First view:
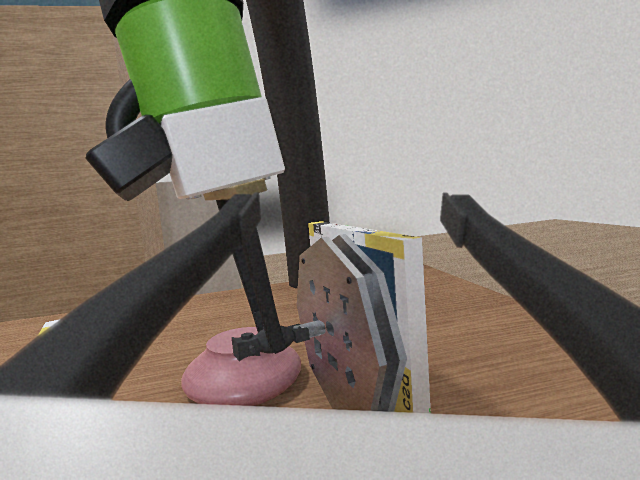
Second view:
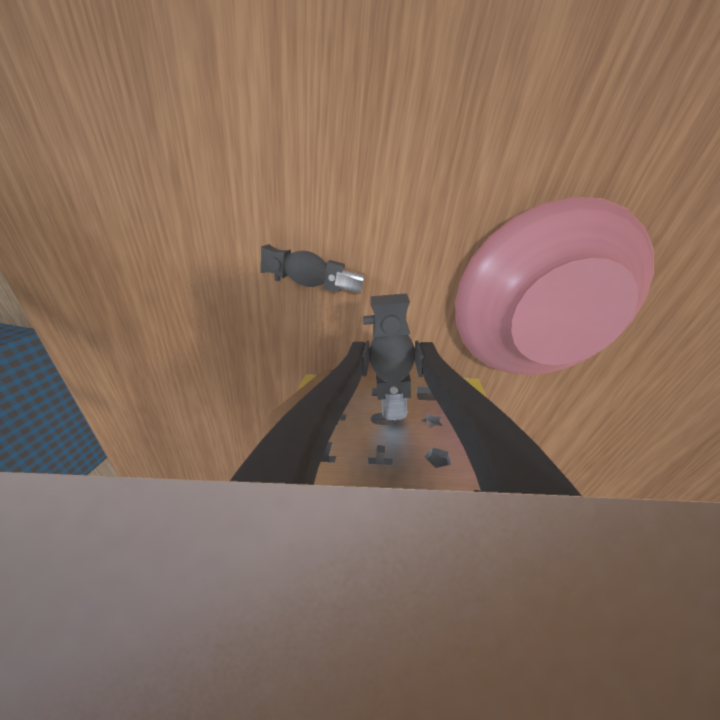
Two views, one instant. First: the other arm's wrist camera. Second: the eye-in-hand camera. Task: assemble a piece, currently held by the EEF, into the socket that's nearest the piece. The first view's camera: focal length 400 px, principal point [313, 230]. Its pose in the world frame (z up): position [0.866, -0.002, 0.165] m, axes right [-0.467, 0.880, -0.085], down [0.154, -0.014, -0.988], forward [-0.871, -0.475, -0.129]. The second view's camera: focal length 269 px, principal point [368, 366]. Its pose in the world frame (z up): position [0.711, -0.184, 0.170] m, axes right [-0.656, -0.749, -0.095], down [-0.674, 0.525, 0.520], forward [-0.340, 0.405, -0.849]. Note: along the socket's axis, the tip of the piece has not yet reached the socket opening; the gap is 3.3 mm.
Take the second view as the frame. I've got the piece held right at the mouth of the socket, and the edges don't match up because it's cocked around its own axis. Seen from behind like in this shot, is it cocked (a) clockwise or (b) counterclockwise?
b

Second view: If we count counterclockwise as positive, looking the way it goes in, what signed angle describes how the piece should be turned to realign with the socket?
-5°

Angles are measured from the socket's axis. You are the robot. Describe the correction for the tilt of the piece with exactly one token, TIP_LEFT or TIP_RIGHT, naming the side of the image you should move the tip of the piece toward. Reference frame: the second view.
TIP_LEFT

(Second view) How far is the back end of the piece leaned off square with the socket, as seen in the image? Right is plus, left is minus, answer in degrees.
-3°

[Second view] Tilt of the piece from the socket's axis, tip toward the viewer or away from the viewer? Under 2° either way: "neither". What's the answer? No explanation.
neither

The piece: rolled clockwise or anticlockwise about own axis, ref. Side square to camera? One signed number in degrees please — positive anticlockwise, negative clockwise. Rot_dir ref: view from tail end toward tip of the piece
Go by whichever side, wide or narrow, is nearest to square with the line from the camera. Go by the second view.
+3

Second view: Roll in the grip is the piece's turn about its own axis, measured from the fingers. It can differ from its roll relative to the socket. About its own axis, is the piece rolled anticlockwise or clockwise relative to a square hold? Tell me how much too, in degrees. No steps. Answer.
3° anticlockwise
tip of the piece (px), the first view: [321, 326]
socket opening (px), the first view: [329, 328]
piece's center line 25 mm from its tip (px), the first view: [287, 335]
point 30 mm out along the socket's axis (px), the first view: [287, 339]
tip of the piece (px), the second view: [394, 414]
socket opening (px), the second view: [382, 418]
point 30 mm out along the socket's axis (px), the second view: [382, 369]
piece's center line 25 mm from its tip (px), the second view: [392, 372]
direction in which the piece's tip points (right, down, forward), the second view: [0.09, 0.85, 0.52]
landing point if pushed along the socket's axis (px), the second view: [394, 419]
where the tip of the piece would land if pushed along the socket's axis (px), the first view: [326, 325]

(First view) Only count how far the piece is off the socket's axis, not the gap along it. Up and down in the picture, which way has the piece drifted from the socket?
Up

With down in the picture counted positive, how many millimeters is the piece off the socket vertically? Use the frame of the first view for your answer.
-2 mm
